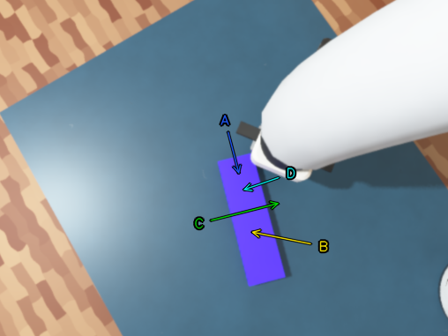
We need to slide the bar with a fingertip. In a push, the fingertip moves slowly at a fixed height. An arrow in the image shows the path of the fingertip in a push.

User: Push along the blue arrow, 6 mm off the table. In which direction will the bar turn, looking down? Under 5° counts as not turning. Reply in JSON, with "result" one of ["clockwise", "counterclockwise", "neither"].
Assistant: {"result": "neither"}
